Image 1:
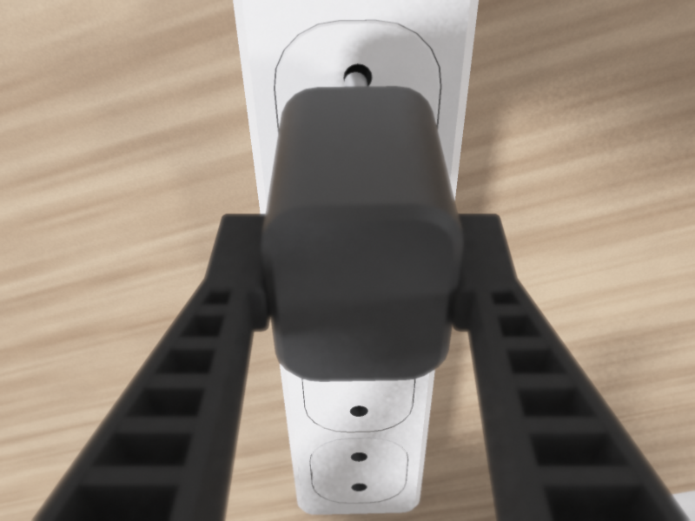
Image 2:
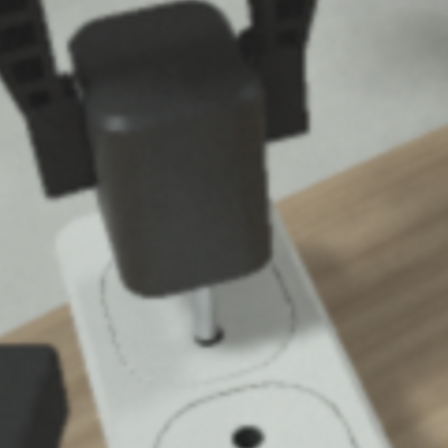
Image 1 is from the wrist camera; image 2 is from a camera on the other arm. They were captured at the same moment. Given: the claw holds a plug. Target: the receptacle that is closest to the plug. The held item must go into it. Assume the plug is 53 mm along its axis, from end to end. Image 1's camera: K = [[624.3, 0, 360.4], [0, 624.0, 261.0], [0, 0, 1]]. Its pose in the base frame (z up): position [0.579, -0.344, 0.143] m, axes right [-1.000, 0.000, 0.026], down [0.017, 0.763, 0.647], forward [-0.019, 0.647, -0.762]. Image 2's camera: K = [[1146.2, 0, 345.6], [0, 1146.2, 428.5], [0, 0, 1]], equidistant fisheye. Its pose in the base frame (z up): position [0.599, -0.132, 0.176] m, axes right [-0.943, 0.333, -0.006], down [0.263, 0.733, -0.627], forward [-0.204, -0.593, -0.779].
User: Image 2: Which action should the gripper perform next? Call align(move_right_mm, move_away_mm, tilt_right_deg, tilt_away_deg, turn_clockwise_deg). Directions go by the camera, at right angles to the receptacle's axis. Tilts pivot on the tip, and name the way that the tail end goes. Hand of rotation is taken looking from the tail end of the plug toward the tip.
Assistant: align(0.4, 0.4, 0, 0, 0)

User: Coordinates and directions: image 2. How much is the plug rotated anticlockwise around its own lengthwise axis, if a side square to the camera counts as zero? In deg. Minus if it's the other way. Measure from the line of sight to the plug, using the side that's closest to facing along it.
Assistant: 8
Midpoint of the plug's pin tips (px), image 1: (355, 126)
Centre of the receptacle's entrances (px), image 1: (358, 121)
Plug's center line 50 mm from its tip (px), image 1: (362, 295)
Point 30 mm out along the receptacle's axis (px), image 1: (361, 206)
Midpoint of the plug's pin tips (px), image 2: (193, 298)
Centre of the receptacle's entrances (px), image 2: (195, 300)
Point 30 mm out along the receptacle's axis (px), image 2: (178, 173)
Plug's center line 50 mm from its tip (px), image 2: (161, 69)
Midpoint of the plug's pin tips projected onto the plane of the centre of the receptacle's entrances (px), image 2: (193, 302)
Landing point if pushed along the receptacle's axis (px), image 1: (355, 123)
